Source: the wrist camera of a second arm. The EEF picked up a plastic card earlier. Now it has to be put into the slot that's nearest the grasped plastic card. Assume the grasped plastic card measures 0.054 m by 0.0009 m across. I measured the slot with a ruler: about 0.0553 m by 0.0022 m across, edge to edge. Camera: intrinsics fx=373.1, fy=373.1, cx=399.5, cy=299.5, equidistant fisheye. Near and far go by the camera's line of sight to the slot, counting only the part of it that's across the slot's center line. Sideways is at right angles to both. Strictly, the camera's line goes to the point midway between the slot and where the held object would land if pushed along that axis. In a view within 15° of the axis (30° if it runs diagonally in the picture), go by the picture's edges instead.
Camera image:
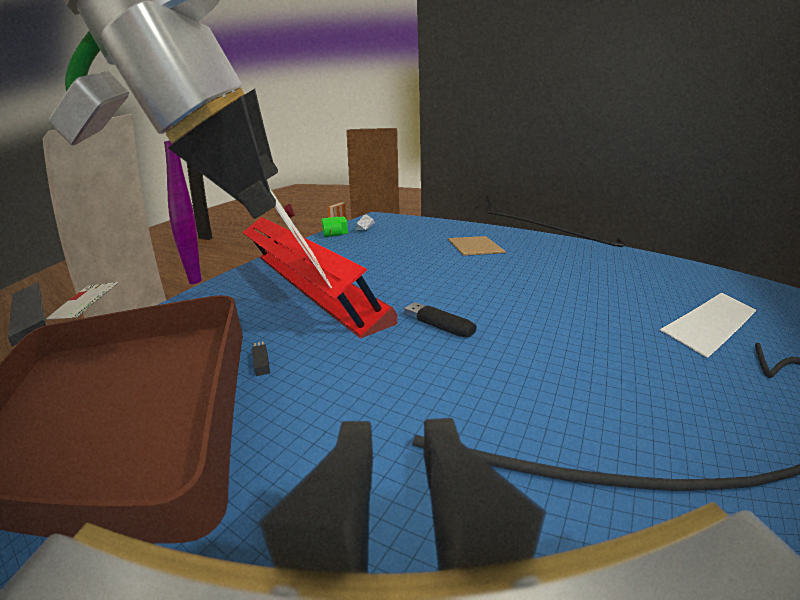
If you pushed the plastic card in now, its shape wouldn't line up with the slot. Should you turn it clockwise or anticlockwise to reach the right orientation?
Turn it anticlockwise.

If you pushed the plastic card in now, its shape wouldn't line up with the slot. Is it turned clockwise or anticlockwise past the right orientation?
It's turned clockwise past it.

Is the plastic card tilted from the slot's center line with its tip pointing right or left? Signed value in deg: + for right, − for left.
0.1

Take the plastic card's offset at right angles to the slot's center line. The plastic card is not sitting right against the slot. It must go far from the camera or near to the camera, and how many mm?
Far from the camera, by 2.4 mm.

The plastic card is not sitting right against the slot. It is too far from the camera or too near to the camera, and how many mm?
Too near to the camera, by 2.4 mm.

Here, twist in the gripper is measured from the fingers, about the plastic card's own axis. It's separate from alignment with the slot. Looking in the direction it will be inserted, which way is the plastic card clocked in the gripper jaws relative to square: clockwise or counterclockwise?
Counterclockwise

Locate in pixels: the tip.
x=321, y=269

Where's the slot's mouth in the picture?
x=319, y=268

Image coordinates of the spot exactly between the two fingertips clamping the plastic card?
x=267, y=191

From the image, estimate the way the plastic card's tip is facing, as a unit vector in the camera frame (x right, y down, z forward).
[0.39, 0.68, 0.63]

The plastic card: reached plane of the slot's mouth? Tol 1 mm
yes

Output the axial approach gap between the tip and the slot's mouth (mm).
0.4

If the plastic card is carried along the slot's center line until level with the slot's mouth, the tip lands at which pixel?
x=321, y=269
